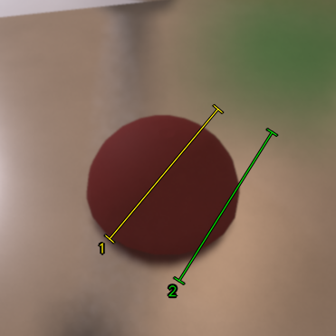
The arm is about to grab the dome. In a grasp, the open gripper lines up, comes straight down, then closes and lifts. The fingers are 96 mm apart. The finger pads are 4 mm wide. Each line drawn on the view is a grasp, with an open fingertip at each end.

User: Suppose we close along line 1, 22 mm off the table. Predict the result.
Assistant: It slips out of the fingers as they lift.
